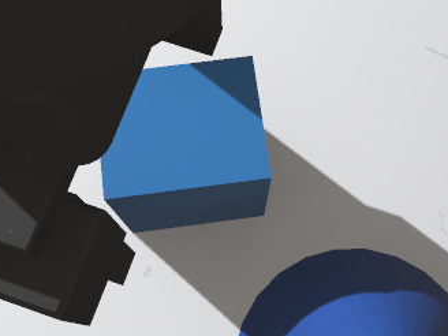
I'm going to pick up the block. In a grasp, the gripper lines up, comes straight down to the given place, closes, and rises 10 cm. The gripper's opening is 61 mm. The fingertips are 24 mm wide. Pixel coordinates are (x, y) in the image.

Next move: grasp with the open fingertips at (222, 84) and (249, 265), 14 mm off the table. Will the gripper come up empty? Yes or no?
No
